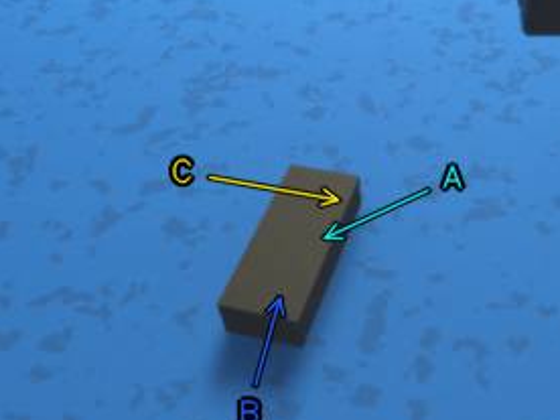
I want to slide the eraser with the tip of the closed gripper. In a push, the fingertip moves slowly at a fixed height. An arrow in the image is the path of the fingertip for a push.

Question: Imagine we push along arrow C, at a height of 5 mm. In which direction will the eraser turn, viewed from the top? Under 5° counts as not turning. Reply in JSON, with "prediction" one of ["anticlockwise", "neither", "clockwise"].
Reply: {"prediction": "clockwise"}
